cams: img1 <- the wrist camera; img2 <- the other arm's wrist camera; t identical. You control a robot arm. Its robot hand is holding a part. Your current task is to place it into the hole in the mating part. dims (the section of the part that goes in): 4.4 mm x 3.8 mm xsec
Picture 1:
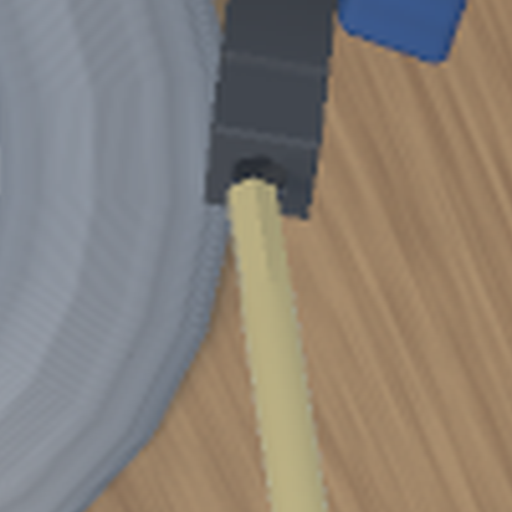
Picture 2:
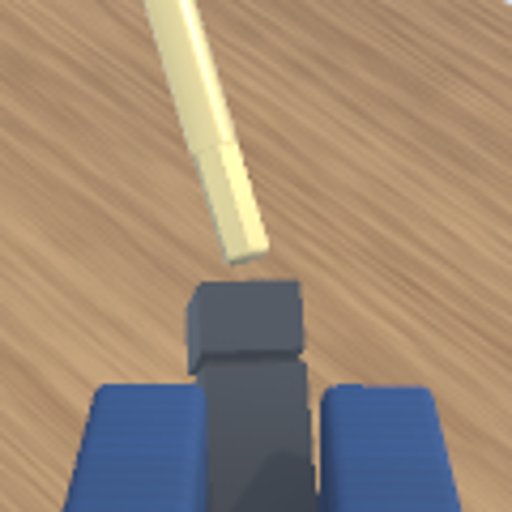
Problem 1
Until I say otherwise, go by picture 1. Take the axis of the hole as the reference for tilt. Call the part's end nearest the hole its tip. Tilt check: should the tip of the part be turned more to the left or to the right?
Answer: right
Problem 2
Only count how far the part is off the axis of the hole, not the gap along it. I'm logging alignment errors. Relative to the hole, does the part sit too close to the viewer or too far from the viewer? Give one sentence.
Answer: It sits too close to the viewer.
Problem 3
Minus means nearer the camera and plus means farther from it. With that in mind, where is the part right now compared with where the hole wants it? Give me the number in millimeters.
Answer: -1.4 mm
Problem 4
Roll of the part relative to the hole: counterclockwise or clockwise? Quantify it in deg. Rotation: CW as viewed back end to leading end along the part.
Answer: Can't tell exactly from this view: somewhere between 12° clockwise and 23° counterclockwise. A closer look or another angle would help.
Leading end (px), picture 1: [250, 193]
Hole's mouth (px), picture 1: [260, 177]
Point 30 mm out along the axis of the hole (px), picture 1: [221, 500]
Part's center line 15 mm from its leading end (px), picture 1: [274, 351]
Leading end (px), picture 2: [248, 259]
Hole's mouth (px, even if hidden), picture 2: [240, 293]
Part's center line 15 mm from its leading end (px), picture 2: [199, 98]
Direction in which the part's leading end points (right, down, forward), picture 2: [0.29, 0.95, -0.08]
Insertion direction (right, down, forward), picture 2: [0.07, 0.98, -0.17]
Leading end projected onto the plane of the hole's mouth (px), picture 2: [250, 289]
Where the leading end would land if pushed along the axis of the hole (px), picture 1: [254, 165]
